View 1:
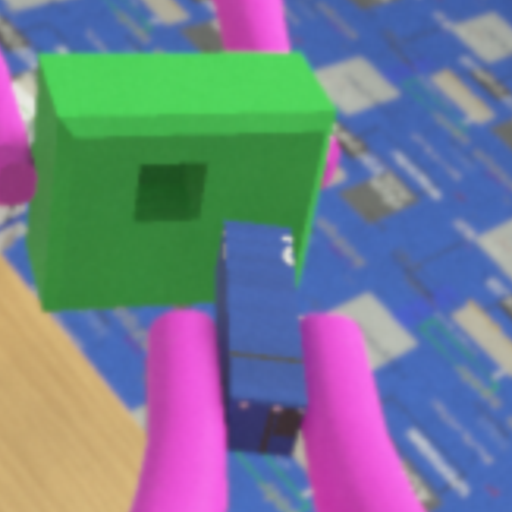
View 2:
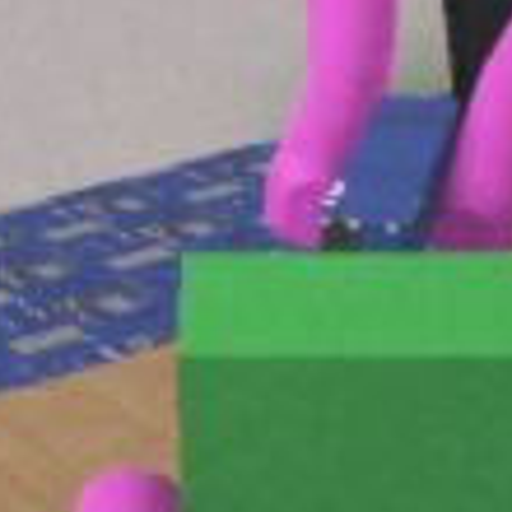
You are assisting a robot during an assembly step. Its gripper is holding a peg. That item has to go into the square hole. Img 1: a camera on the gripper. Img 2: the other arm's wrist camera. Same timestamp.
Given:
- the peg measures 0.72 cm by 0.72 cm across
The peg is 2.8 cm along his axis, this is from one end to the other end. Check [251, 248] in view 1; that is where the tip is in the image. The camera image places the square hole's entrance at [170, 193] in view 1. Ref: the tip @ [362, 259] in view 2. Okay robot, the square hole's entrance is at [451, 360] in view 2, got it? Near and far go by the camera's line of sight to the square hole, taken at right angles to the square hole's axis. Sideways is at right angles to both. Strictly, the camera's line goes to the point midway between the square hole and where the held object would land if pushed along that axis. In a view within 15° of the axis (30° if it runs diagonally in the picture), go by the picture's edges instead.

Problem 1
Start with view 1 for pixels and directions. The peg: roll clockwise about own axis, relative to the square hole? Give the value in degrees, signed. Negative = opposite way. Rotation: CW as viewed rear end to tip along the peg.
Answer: 1
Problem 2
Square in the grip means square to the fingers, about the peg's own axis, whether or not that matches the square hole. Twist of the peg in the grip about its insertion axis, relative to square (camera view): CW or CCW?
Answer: CW
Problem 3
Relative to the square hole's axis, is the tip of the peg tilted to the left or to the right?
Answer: right
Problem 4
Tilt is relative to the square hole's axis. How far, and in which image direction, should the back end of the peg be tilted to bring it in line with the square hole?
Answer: 13° to the right
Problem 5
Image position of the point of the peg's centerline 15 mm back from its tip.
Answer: [257, 339]
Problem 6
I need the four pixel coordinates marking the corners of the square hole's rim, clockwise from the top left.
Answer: [140, 164], [208, 162], [199, 220], [132, 222]
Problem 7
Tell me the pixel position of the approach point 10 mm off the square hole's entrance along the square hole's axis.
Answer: [190, 243]
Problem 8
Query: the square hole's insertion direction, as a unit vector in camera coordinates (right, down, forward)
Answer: [-0.23, -0.60, 0.77]
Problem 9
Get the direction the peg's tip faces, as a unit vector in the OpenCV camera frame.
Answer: [0.02, -0.62, 0.79]
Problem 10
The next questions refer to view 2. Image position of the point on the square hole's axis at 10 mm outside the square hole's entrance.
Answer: [440, 295]
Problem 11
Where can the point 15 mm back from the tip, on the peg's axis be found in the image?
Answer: [395, 186]
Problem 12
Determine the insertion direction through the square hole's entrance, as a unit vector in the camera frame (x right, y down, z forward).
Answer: [0.00, 0.53, -0.85]
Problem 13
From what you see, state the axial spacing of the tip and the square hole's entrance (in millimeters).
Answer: 13
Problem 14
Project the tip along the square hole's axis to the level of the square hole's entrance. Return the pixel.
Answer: [371, 342]
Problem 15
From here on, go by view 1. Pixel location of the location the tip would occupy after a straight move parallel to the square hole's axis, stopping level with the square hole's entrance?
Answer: [220, 181]
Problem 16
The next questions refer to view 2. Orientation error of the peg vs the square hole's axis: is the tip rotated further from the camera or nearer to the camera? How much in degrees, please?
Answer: 4° nearer
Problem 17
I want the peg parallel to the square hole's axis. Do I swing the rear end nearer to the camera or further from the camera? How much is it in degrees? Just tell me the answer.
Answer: 4° nearer
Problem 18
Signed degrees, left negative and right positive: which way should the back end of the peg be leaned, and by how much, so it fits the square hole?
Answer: -13°
